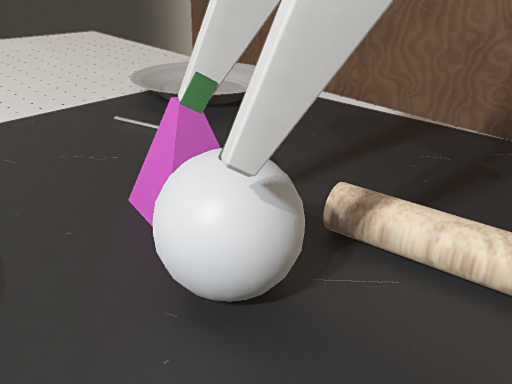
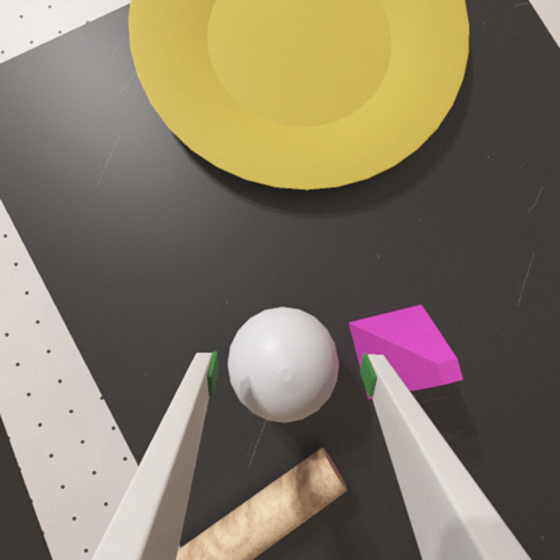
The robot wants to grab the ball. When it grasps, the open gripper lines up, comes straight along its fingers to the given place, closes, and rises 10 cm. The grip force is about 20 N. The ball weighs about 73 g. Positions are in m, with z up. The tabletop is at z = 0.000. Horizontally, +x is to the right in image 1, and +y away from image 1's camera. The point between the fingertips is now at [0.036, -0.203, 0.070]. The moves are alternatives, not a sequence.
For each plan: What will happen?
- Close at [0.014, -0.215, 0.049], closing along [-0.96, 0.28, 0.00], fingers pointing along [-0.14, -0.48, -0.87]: A finger hits the ball on the way in.
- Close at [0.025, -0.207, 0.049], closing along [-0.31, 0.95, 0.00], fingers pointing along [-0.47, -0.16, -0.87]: It slips out as the fingers close.
